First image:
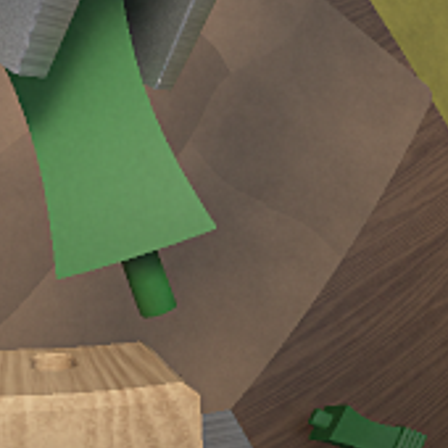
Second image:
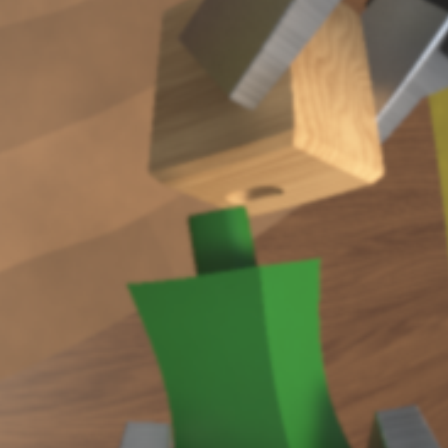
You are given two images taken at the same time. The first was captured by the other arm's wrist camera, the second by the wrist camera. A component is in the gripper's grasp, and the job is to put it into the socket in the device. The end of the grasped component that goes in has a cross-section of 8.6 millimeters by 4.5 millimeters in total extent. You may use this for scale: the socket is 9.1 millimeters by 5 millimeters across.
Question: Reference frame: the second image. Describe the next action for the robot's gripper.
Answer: Swing the component's tail end 9 degrees to the left and 11 degrees toward the viewer, pivoting on its tip. Roll it 9 degrees anticlockwise, as seen from its tail end. Move the component 5 mm to the right and 12 mm away from the viewer. Then push it straight in.
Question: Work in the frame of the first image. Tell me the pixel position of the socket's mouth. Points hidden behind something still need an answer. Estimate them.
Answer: [53, 361]
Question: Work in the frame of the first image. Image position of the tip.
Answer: [158, 308]
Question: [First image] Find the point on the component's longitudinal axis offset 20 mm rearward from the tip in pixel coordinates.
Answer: [107, 166]
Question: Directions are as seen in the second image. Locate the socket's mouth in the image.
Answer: [254, 195]
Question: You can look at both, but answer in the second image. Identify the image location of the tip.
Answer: [216, 211]
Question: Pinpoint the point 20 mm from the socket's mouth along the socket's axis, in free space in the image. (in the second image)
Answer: [256, 316]
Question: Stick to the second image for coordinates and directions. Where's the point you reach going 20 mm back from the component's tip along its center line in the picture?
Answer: [241, 351]
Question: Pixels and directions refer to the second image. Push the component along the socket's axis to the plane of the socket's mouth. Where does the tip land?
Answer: [217, 166]
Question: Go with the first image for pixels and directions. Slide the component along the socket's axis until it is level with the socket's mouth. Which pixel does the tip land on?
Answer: [161, 357]
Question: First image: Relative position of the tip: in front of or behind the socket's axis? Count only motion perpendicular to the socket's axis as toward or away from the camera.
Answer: in front
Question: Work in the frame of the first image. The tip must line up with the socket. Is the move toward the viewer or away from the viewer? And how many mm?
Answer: 2 mm away
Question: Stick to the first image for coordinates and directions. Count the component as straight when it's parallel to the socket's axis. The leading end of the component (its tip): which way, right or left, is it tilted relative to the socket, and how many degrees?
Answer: Right, 15°
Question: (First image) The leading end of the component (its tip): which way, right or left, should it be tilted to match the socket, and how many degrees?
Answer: Left, 15°
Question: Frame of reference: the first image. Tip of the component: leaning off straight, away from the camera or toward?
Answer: Away
